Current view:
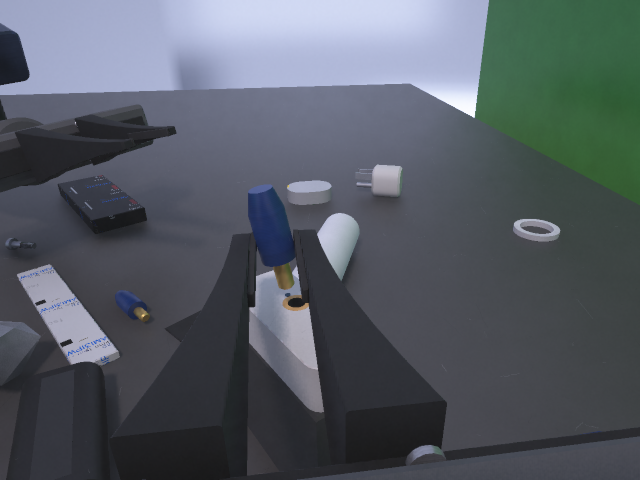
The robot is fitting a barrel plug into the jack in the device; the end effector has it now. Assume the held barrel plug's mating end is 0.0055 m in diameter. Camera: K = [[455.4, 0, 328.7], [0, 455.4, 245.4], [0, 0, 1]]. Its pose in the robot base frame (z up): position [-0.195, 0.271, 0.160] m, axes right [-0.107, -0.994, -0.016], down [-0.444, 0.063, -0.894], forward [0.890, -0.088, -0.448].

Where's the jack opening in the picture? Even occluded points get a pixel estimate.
(296, 302)

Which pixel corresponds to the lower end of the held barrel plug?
(287, 286)

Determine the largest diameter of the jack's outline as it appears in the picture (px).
18

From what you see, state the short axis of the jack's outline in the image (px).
10

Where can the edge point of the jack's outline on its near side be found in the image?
(297, 307)

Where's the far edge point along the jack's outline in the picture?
(296, 297)

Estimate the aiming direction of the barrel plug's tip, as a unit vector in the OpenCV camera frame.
[0.19, 0.88, 0.43]

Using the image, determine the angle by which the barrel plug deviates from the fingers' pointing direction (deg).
91

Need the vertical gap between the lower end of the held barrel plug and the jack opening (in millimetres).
9

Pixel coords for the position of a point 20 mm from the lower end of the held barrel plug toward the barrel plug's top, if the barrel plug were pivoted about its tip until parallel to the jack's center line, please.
(283, 231)

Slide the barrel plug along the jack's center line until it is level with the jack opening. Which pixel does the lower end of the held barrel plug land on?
(288, 309)

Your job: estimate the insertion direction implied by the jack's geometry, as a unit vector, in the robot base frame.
[0.00, 0.00, -1.00]

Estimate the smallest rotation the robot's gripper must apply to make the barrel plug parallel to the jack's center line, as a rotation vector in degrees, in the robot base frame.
[10, -2, 0]

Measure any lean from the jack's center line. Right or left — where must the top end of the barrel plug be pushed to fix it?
It must be pushed to the right.

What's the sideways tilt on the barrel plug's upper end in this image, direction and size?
Left, 10°

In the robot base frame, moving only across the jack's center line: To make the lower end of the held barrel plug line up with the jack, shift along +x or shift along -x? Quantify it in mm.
4 mm +x

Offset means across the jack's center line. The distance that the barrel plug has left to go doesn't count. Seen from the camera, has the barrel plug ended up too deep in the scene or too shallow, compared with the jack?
Too shallow

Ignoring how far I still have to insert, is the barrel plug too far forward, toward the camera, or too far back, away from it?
It's too far forward.
